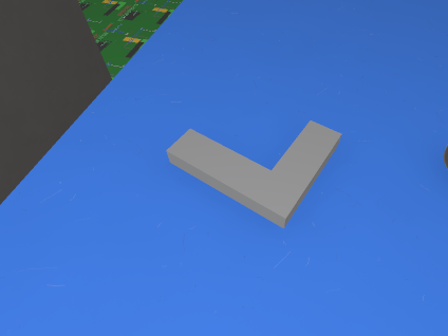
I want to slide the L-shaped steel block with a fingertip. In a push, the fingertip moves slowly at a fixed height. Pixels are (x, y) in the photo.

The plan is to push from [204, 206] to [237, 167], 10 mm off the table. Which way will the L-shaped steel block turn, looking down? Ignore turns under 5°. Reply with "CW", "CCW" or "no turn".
CW
